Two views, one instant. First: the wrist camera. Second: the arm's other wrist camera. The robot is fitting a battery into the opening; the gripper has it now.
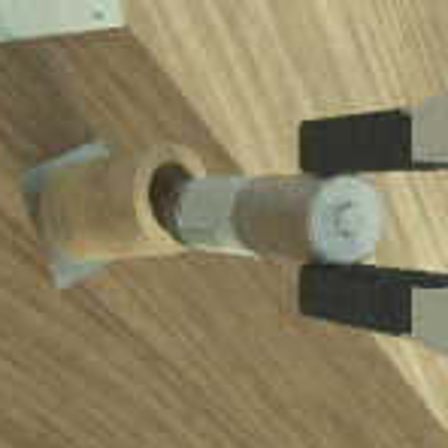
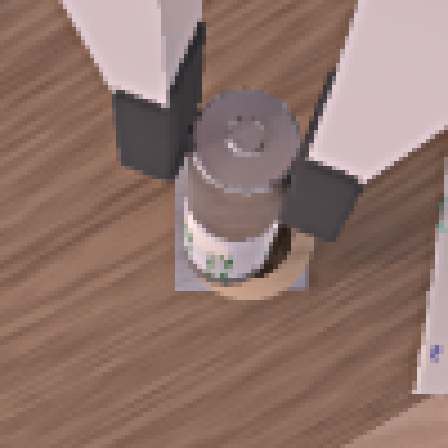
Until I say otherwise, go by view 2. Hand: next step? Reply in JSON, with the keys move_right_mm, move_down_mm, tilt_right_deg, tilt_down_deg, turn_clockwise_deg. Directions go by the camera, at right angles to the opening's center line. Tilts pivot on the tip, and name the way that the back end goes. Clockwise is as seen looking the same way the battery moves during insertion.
{"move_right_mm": 4.1, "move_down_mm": -1.3, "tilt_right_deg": -1, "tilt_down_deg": 21, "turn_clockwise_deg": 0}
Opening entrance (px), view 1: (175, 197)
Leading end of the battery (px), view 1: (194, 212)
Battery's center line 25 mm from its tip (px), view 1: (260, 215)
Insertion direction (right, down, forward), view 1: [-0.75, 0.11, 0.65]
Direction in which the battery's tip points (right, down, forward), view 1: [-0.49, 0.00, 0.87]
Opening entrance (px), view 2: (249, 236)
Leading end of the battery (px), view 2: (226, 245)
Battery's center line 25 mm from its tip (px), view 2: (234, 199)
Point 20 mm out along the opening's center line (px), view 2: (256, 247)
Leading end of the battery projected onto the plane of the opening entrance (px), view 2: (225, 243)
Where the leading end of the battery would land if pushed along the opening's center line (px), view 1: (185, 213)

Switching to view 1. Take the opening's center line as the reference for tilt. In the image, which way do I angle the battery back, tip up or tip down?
Tip down

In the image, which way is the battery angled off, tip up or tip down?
Tip up
